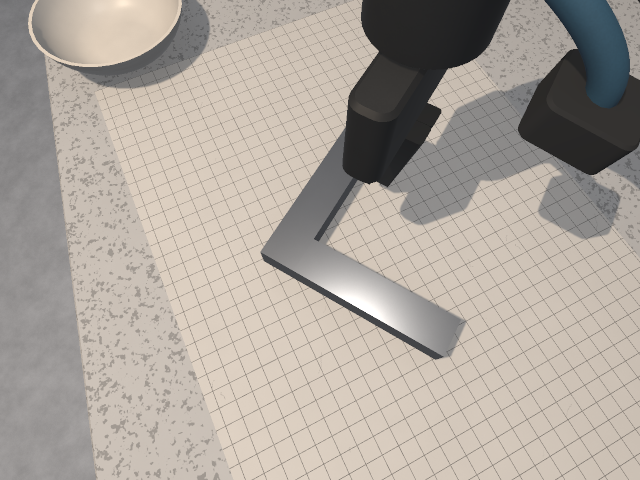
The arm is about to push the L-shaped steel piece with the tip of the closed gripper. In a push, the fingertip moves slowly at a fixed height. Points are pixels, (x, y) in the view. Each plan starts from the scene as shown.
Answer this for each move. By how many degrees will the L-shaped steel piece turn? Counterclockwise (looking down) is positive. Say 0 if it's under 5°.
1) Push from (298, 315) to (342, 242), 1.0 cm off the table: 0
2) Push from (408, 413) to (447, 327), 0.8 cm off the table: 13
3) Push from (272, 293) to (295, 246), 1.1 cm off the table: -9
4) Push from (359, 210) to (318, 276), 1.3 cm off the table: 0
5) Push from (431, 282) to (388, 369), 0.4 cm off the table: -29
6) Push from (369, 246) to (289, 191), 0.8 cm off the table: 0
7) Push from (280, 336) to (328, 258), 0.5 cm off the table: 0
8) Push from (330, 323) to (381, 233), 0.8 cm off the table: 15
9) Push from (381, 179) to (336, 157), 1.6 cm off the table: 16
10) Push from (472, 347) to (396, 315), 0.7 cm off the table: -10
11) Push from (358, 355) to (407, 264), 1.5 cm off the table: 23
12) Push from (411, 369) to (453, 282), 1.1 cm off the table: 27
